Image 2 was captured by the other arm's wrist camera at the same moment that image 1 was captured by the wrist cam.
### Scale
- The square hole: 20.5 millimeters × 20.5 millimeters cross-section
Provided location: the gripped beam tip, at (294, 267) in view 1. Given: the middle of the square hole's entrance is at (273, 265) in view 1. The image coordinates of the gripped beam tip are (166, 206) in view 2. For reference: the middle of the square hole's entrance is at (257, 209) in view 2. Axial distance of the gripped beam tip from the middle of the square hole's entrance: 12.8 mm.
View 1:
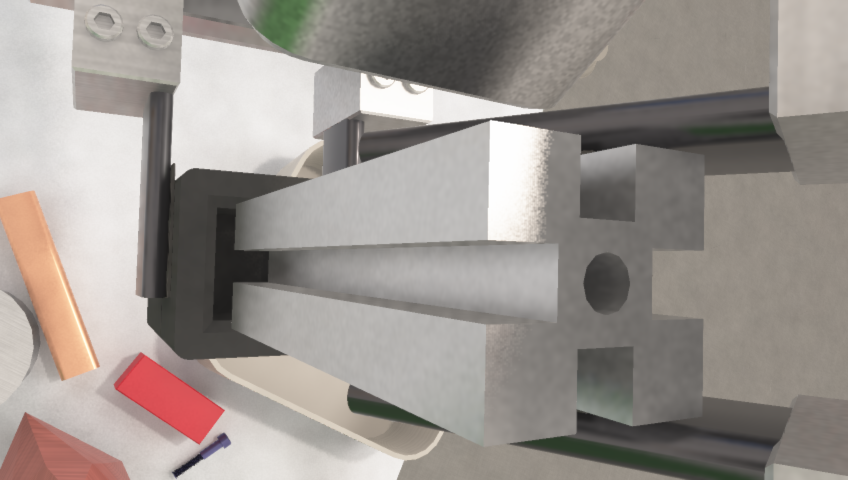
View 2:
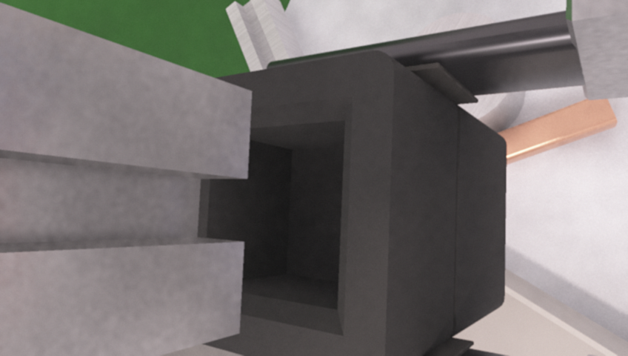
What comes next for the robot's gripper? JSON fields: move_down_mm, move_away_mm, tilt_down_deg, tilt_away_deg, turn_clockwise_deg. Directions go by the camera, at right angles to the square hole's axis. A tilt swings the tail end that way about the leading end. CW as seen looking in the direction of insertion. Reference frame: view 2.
{"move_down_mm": -0.1, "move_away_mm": -0.2, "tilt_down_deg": 0, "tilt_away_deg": 0, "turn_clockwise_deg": 0}
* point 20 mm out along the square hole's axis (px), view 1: (307, 266)
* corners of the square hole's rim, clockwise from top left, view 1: (219, 206), (327, 213), (324, 319), (214, 321)
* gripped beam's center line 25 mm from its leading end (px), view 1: (350, 270)
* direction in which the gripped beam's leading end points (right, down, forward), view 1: [-0.48, 0.02, 0.88]
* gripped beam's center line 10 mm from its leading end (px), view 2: (60, 202)
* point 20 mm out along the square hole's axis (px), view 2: (97, 202)
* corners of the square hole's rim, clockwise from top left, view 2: (201, 128), (335, 116), (327, 312), (191, 287)
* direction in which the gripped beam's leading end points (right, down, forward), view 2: [0.56, 0.08, 0.83]
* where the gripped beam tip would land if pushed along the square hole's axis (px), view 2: (255, 210)
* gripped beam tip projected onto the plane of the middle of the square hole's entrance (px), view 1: (274, 266)
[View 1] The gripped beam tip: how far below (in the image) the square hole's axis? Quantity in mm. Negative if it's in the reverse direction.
0
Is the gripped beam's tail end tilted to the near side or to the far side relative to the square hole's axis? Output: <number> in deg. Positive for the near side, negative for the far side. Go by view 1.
0
